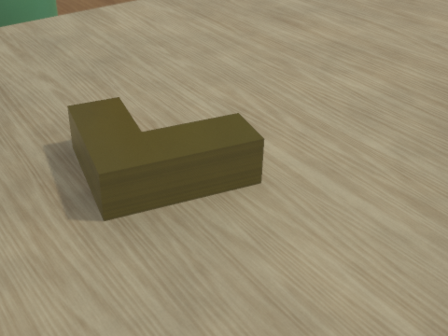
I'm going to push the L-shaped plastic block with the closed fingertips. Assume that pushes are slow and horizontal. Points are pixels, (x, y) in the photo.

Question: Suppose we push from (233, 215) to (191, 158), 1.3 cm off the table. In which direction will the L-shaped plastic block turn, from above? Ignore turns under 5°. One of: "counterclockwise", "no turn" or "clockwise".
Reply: counterclockwise
